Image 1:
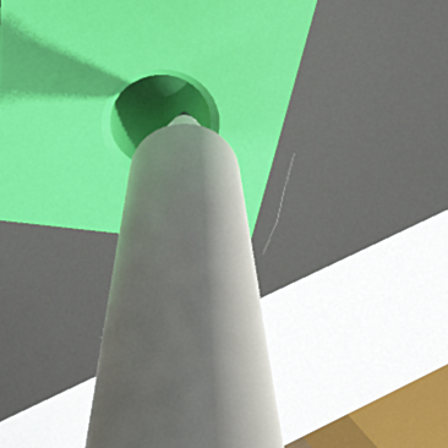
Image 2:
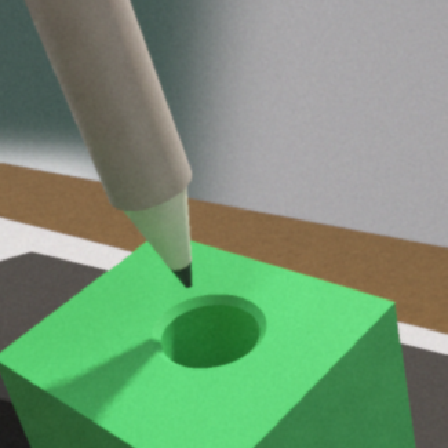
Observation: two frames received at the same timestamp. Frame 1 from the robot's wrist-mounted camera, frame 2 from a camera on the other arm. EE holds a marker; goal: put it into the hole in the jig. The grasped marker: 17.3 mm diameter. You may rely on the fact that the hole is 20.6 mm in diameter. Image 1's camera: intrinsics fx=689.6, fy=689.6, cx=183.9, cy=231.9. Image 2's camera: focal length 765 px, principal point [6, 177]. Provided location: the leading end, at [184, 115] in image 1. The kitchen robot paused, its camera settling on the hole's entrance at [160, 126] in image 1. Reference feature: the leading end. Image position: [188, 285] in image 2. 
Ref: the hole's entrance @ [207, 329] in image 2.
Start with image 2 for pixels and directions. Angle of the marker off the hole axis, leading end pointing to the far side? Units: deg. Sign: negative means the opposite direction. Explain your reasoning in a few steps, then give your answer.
If it were straight, the marker would be seen about 55° from end-on
It's seen about 54° from end-on
Its back end leans 55 - 54 = 1° to the near side, so its leading end points to the far side
Answer: 1
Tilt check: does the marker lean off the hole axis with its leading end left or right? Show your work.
Leading end at [188, 285]
50 mm back along its center line: [108, 80]
If it were straight, that would be at [129, 71]
The difference has a component of 23.2 px left
At about 5.4 px/mm, that's 23.2 / 5.4 = 4.3 mm
Its back end leans asin(4.3 / 50) = 5° that way, so its leading end points right
Answer: Right
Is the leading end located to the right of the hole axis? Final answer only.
No
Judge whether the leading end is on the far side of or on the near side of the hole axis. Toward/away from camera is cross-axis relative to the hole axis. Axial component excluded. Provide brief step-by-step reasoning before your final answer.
Image 2: leading end at [188, 285], hole at [207, 329]
Image 1: leading end at [184, 115], hole at [160, 126]
Let g be the gap along the axis, d the offset away from image 2's camera, and s the offset to the right in image 2
s ≈ -1.4 mm
In image 2 it looks 9.6 mm out along the axis: 0.79 g + 0.62 d = 9.6
In image 1 it looks -1.6 mm out along the axis: 0.42 g - 0.52 d + 0.74 s = -1.6
Solving: g = 6.9 mm, d = 6.7 mm
Answer: Far side
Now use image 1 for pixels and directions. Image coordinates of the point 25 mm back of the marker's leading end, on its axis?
[184, 172]
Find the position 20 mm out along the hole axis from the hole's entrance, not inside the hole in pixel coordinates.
[165, 173]
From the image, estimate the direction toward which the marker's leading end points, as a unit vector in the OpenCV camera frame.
[0.00, -0.51, 0.86]
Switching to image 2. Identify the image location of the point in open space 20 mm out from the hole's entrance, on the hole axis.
[186, 250]
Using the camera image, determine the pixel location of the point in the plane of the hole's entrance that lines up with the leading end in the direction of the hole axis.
[195, 311]
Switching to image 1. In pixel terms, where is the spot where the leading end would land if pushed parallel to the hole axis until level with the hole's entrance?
[181, 101]
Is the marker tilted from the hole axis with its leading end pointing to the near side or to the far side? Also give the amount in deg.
4° to the far side
